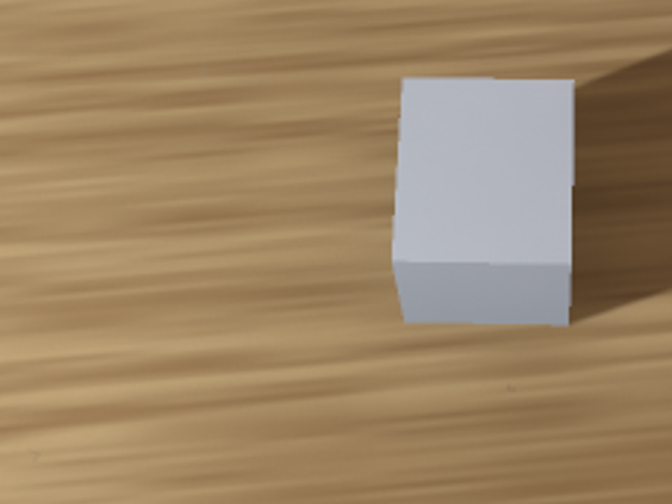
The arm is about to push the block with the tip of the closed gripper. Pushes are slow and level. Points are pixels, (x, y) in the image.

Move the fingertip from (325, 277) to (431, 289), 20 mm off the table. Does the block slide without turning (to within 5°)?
No.
